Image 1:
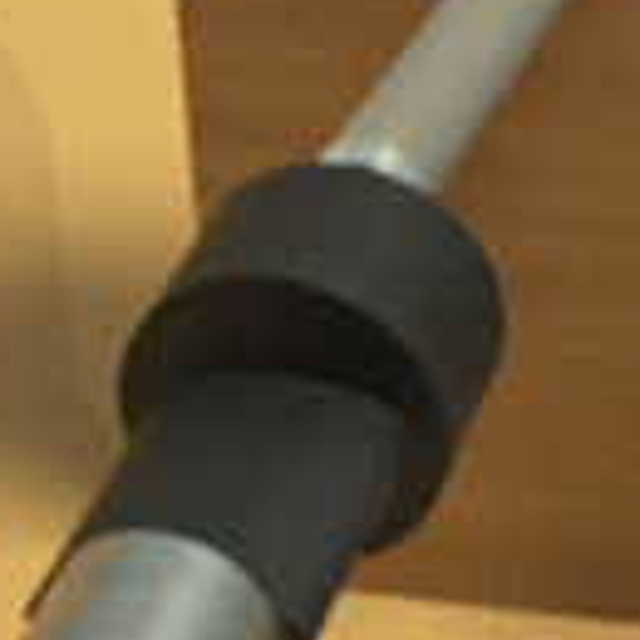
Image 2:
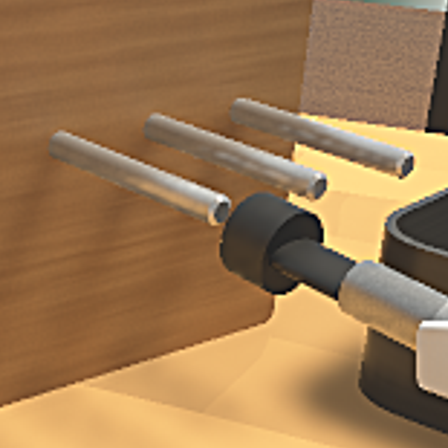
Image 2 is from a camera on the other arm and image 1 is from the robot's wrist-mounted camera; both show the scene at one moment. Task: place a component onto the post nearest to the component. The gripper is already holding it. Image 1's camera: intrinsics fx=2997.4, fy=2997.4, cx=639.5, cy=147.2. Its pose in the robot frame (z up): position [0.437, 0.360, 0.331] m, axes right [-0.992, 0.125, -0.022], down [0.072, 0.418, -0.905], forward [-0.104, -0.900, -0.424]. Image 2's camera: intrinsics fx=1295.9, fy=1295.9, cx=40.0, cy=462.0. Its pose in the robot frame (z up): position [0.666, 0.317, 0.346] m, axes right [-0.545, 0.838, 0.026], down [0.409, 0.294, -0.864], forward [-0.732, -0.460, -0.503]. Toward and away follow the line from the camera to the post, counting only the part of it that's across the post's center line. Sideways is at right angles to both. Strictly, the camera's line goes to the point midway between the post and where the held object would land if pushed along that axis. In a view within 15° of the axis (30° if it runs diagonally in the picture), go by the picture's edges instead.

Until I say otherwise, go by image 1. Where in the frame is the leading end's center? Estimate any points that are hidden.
(350, 301)

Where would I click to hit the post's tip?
(363, 199)

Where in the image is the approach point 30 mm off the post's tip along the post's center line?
(159, 486)

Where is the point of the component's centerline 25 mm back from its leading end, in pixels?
(189, 590)

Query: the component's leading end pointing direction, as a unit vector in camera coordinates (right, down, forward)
[0.21, -0.48, 0.85]

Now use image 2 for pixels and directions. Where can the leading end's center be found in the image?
(250, 232)

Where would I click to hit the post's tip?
(222, 212)

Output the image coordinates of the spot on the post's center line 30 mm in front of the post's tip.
(335, 258)

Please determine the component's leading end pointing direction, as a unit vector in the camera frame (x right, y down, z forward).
[-0.61, -0.47, 0.64]

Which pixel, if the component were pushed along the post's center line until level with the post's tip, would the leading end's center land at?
(226, 222)

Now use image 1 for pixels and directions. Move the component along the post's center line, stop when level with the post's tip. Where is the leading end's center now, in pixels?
(389, 242)

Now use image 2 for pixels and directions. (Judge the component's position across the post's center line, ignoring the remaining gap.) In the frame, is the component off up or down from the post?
down

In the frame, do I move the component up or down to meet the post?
up

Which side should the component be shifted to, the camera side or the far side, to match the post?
The camera side, 2.3 mm.

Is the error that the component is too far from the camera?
Yes

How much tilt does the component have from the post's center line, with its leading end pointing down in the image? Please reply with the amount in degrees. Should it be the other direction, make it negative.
-3

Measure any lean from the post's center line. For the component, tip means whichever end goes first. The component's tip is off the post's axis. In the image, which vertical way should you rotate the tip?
Down

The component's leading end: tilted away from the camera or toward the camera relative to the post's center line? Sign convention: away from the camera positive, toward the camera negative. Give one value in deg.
-3
